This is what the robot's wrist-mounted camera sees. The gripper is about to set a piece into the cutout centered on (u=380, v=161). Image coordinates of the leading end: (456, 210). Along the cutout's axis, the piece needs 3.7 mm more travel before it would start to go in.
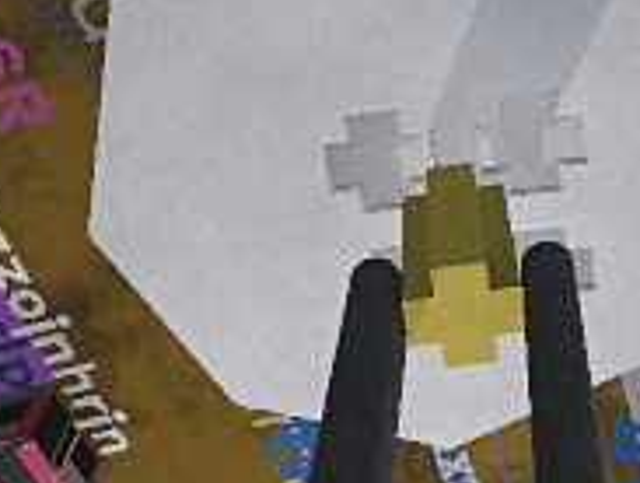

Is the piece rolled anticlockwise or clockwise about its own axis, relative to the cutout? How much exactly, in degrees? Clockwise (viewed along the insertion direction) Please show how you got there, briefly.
Across its leading end, its midline runs from (406, 216) to (505, 203)
Matched to the cutout, that would run from (406, 216) to (505, 203)
So it's rolled about 0°
Answer: 0 degrees

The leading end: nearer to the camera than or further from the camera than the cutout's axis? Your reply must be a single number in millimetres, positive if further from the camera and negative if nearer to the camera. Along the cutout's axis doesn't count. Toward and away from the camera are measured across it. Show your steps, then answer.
Leading end at (456, 210), cutout at (380, 161)
Gap along the axis ≈ 3.7 mm
Pushed straight in, it lands at (456, 202)
Its miss has a component of 35.4 px further from the camera
Scale that way ≈ 4.17 px/mm
Offset = 35.4 / 4.17 = 8.5 mm
Answer: +8.5

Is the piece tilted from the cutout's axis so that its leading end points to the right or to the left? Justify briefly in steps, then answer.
Leading end at (456, 210)
30 mm back along its center line: (462, 283)
If it were straight, that would be at (456, 284)
The difference has a component of 5.7 px to the right
At about 5.26 px/mm, that's 5.7 / 5.26 = 1.1 mm
Its back end leans asin(1.1 / 30) = 2° that way, so its leading end points to the left
Answer: Left
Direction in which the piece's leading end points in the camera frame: [-0.03, -0.51, 0.86]
